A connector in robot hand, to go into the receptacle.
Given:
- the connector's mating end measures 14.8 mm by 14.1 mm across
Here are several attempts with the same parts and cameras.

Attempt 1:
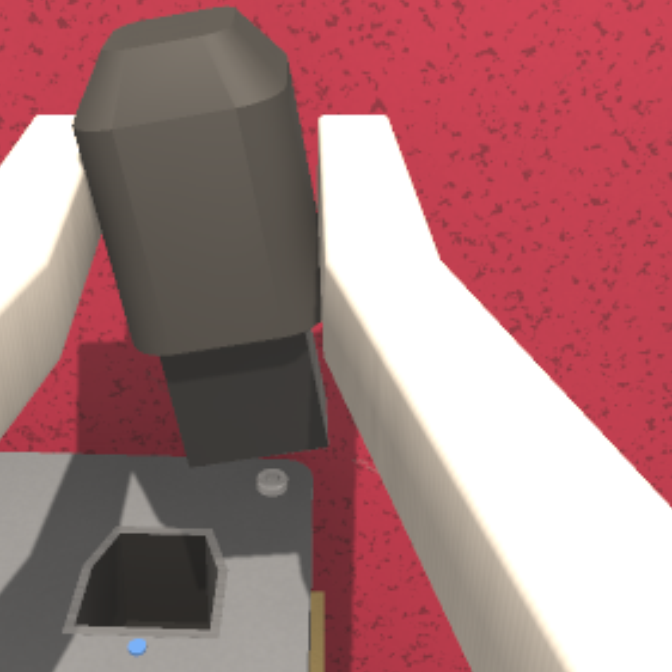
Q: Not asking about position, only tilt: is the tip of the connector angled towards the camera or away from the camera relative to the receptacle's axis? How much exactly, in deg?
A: Towards, 2 degrees

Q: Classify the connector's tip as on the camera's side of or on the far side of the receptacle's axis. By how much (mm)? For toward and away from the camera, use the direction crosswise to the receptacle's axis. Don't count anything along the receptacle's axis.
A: Camera's side, 1.6 mm

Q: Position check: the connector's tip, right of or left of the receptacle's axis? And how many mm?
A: Right, 13.1 mm

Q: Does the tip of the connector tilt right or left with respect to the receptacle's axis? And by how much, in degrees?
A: Right, 10 degrees

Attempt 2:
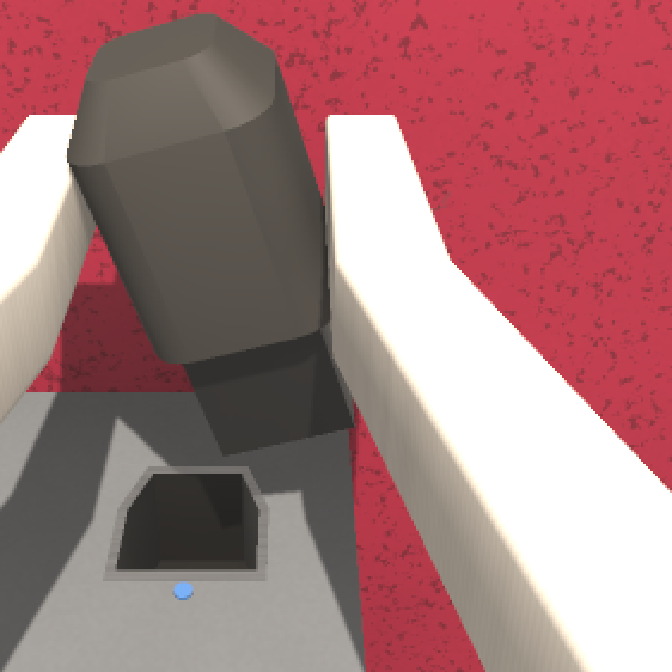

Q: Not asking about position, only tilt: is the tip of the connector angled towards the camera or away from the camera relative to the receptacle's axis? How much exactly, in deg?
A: Away, 1 degree

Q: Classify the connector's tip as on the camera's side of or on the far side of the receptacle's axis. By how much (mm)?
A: Far side, 4.2 mm

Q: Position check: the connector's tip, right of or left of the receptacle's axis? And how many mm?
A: Right, 11.5 mm

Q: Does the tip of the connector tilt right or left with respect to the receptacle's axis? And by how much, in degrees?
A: Right, 16 degrees

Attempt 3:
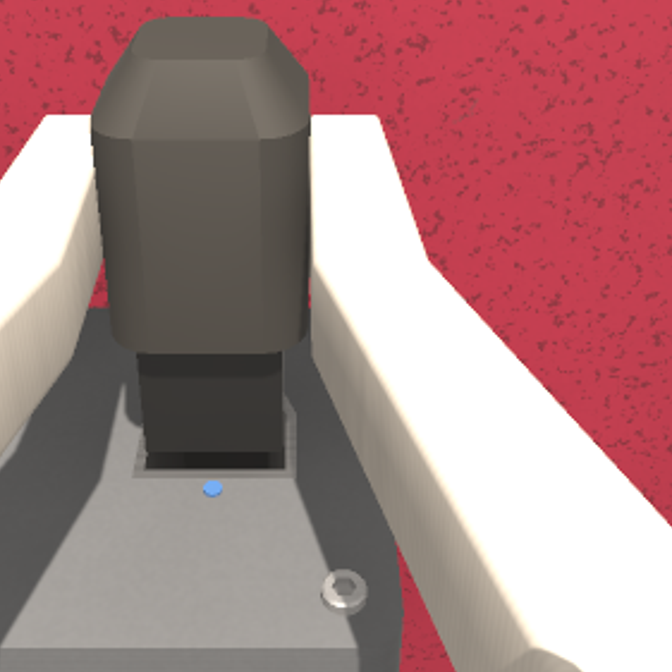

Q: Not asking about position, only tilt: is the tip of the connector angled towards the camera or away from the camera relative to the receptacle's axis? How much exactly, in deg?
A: 0 degrees

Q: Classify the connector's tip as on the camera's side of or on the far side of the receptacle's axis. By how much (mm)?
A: 0.0 mm

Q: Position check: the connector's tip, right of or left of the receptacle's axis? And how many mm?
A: 0.0 mm

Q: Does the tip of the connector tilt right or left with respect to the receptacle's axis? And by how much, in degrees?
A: 0 degrees

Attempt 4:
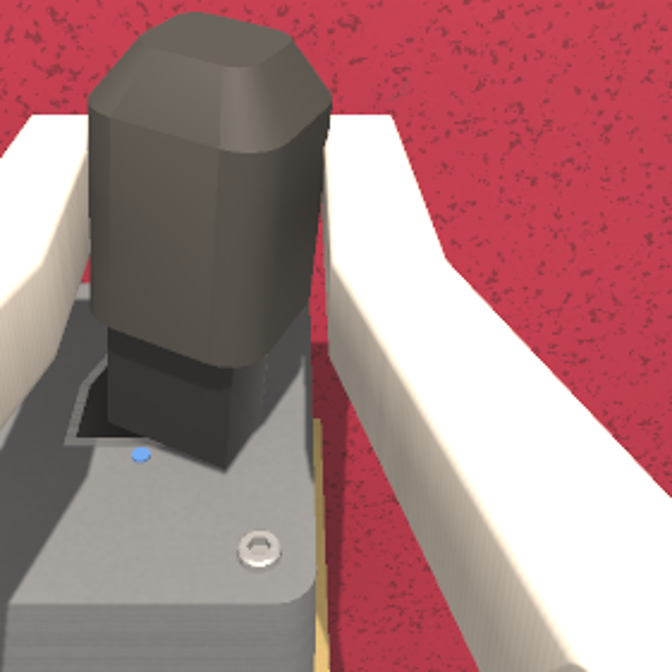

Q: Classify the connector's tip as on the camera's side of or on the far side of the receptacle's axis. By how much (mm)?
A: Camera's side, 4.7 mm

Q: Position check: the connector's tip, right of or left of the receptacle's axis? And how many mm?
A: Right, 4.9 mm

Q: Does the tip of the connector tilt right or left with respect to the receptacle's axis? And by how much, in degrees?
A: Left, 5 degrees

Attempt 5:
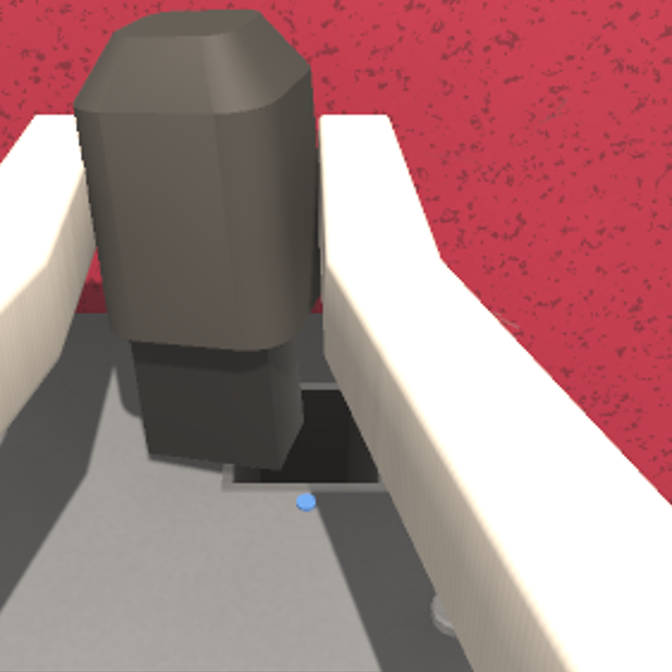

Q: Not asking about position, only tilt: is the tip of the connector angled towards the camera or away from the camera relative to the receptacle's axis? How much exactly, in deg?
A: Towards, 8 degrees

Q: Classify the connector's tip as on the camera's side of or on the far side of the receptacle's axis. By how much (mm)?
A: Camera's side, 0.1 mm

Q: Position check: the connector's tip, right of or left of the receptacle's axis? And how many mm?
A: Left, 7.6 mm

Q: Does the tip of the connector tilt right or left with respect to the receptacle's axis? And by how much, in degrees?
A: Right, 4 degrees

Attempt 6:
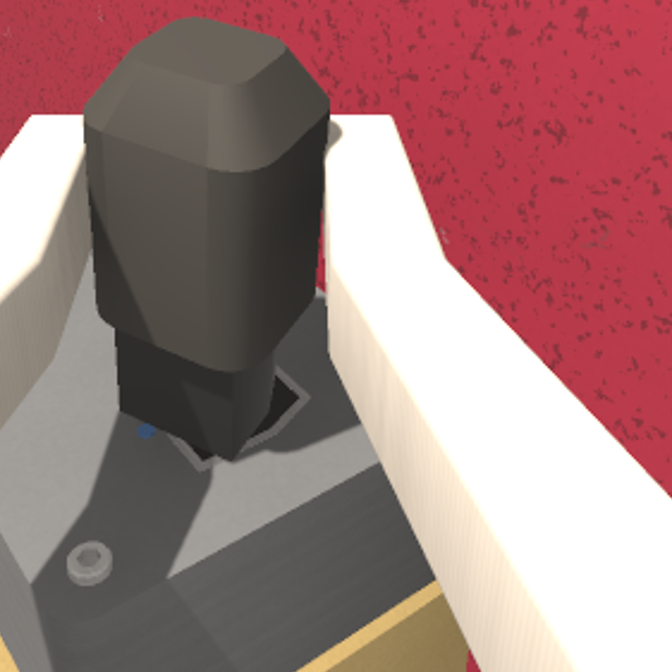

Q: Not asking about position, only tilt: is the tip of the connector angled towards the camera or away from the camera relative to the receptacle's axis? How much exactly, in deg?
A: Away, 5 degrees

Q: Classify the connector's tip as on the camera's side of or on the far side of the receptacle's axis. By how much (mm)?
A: Camera's side, 1.1 mm

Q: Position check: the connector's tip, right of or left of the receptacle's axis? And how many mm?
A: Left, 1.8 mm

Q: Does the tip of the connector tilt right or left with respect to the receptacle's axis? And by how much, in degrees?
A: Left, 2 degrees

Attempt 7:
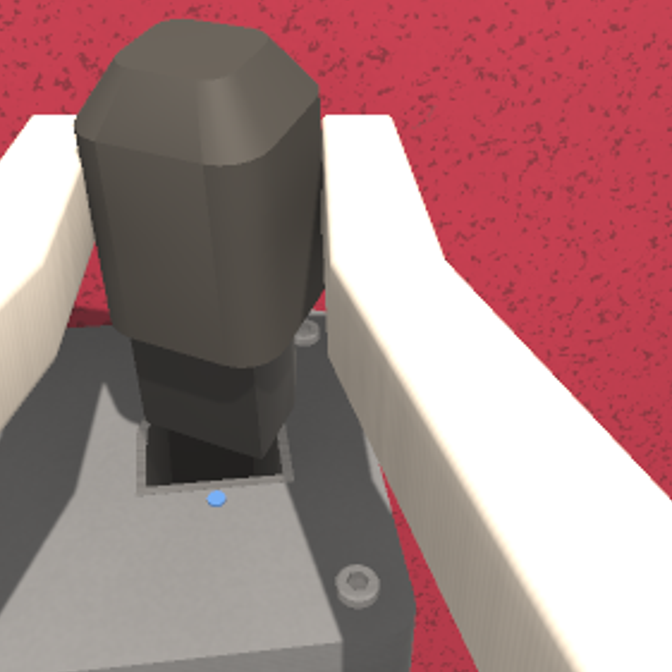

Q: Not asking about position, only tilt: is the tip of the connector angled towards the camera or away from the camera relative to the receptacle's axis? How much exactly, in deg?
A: Away, 3 degrees

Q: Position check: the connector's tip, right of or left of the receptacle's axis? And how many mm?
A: Right, 2.5 mm

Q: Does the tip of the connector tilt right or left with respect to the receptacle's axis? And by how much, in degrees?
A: Right, 3 degrees

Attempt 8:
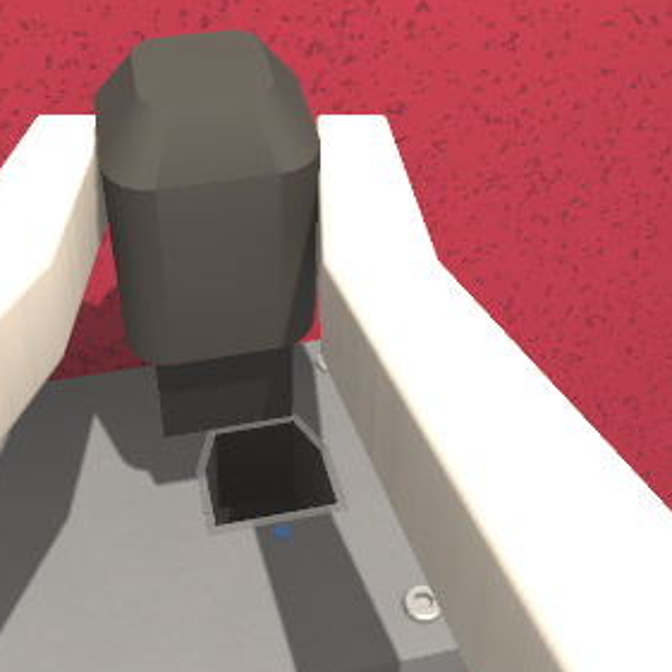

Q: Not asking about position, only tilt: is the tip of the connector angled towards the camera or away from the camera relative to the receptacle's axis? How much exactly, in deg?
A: Away, 8 degrees

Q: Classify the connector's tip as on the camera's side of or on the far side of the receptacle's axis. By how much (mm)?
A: Camera's side, 0.7 mm

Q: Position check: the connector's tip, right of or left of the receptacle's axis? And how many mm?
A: Left, 5.3 mm
